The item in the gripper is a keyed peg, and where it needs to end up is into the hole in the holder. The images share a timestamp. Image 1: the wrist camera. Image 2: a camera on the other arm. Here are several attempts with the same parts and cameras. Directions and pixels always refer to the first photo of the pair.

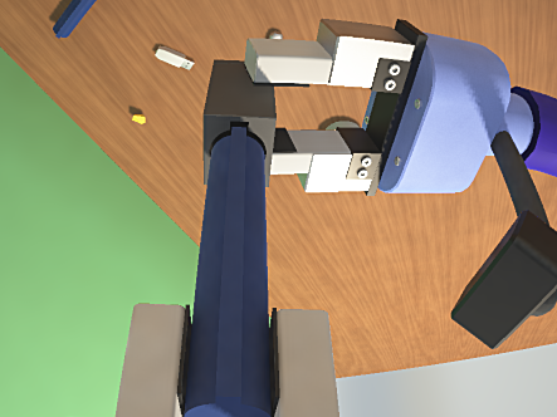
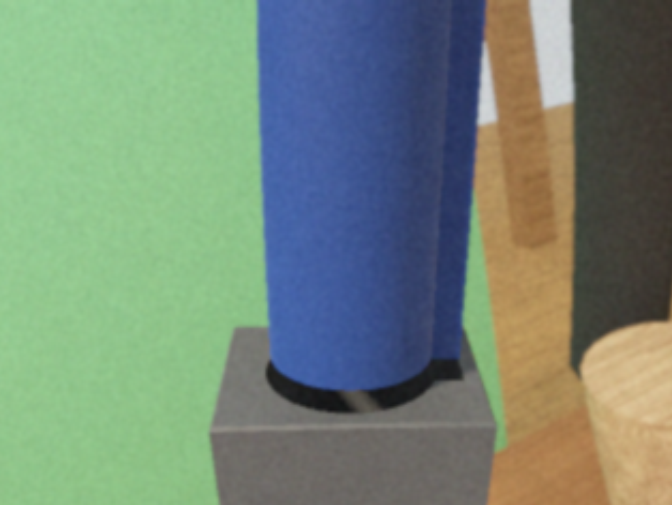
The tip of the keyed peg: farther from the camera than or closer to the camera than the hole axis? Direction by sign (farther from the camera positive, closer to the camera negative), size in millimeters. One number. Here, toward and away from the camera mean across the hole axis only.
0.0

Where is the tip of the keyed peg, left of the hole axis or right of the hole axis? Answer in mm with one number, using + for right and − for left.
0.0

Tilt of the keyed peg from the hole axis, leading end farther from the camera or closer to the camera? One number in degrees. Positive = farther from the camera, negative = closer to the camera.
0
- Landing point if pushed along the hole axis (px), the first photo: (237, 152)

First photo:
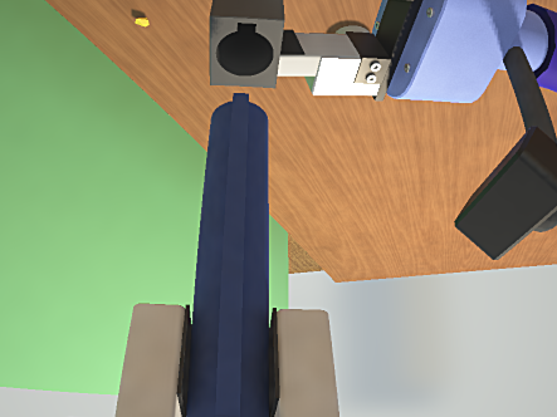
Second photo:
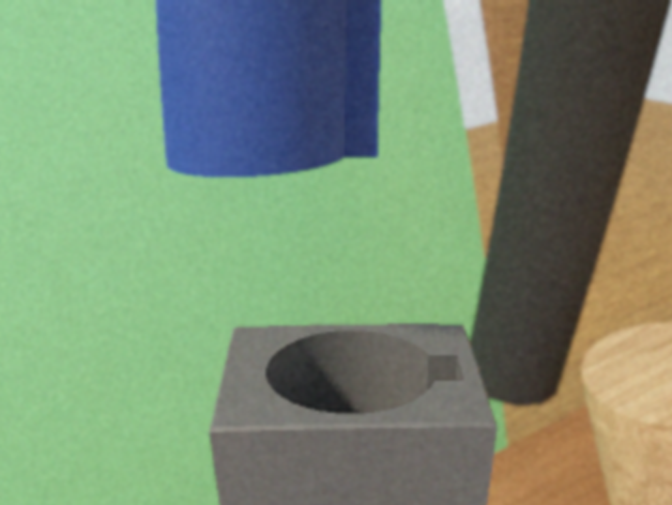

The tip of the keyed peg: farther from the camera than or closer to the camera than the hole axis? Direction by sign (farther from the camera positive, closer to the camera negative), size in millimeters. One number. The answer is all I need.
+11.0

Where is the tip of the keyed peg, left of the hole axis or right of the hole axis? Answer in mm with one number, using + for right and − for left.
-0.5

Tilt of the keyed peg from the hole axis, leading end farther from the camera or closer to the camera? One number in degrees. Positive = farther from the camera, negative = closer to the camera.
0
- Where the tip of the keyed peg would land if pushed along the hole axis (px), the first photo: (242, 75)

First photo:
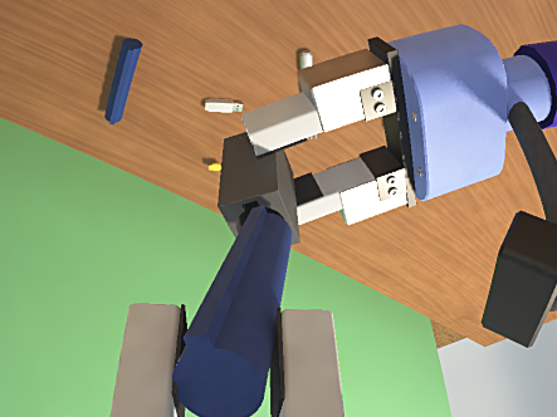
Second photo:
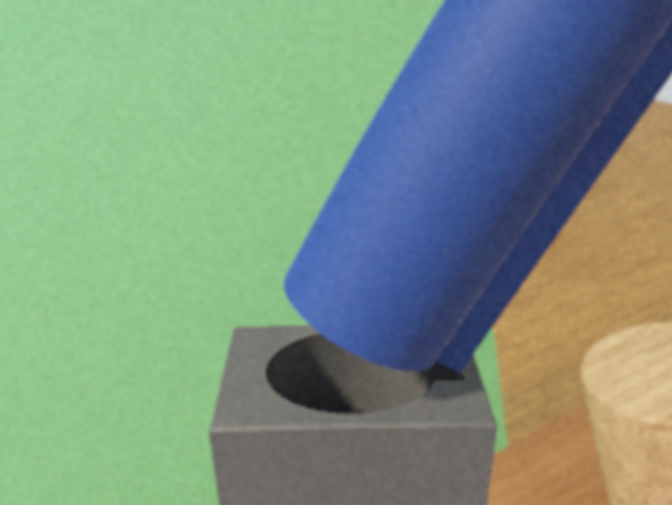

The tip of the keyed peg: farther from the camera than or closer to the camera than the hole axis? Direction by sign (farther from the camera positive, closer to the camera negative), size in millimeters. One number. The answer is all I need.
-2.3

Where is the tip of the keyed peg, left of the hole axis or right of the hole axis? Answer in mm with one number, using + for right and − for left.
+3.1

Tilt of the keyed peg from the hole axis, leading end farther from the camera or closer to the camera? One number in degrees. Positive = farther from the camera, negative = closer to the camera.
+27
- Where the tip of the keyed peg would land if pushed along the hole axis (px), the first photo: (267, 221)

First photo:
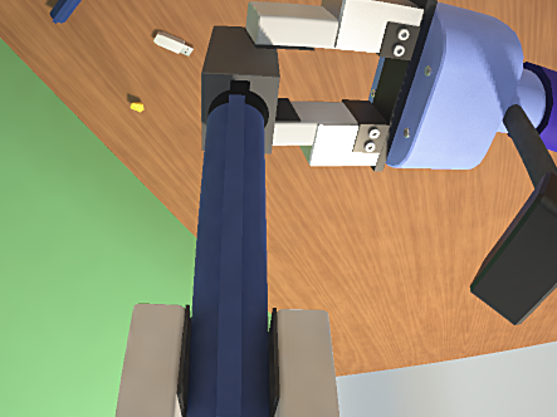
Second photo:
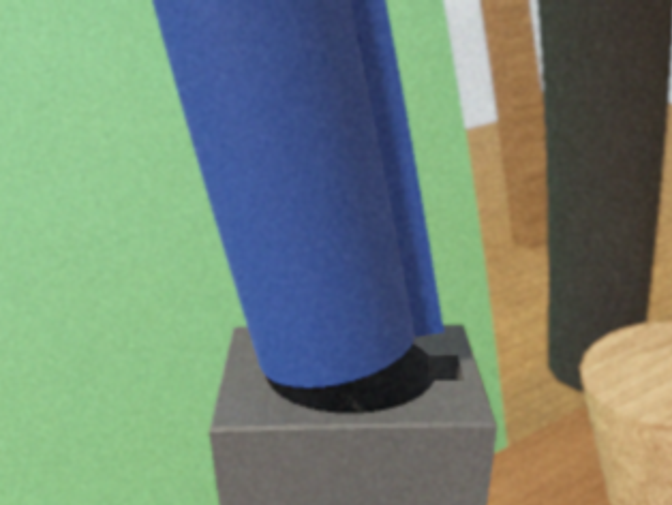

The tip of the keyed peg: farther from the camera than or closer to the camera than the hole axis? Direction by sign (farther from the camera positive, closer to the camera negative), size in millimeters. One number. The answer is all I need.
+1.8

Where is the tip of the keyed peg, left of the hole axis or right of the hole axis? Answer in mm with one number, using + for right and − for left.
-0.9

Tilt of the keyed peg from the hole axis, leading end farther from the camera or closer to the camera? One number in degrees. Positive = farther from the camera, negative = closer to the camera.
-12
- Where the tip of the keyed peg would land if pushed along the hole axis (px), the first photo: (235, 119)

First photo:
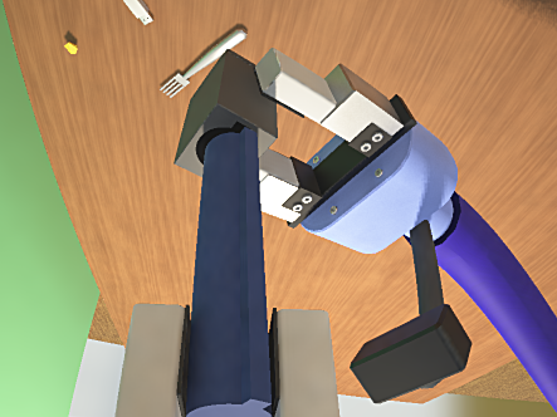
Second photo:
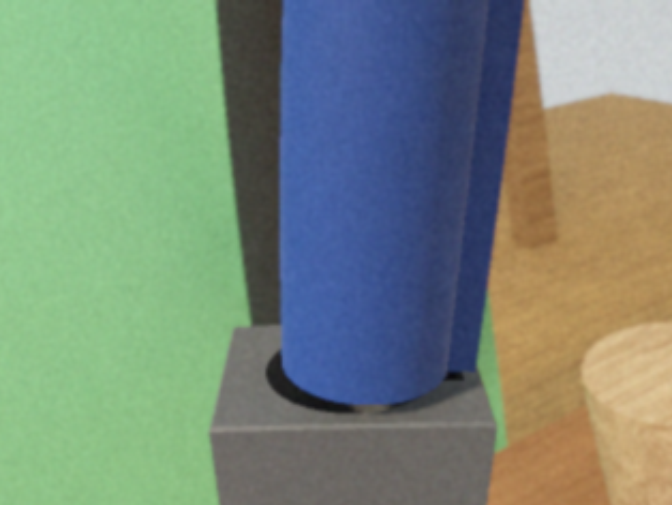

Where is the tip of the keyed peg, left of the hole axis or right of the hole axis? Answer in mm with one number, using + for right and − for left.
+3.2

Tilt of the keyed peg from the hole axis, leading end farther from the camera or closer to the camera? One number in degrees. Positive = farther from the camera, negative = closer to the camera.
+1
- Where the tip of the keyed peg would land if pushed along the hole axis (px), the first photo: (231, 151)
